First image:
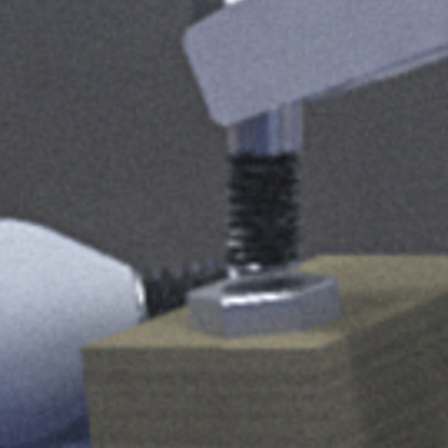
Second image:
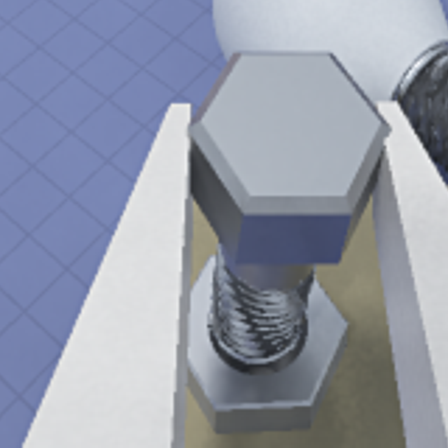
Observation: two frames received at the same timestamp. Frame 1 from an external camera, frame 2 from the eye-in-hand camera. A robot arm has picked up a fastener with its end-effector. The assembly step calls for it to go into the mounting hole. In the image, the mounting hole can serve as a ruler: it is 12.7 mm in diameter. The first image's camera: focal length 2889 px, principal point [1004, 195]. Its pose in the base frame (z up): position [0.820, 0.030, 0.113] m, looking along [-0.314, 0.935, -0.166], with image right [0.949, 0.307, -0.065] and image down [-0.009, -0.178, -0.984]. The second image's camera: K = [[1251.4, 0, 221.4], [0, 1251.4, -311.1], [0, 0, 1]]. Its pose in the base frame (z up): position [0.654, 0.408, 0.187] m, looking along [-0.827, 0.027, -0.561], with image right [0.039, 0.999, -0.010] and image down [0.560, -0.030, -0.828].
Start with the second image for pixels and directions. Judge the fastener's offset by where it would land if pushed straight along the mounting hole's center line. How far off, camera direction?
0.7 mm too close to the camera.
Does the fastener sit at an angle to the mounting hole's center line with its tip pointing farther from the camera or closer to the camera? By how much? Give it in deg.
farther, 4 degrees
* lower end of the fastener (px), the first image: [263, 267]
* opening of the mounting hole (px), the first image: [262, 285]
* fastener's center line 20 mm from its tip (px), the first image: [263, 139]
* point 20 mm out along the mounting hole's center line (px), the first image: [248, 159]
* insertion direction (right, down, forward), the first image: [0.06, 0.98, 0.17]
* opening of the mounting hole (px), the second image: [257, 324]
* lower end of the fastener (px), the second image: [255, 317]
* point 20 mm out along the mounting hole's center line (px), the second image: [258, 232]
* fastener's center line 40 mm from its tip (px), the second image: [288, 138]
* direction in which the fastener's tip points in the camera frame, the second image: [-0.07, 0.78, 0.62]
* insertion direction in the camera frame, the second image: [0.01, 0.83, 0.56]
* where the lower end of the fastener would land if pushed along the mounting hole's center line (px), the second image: [255, 329]
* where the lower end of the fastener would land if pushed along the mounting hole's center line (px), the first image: [265, 285]
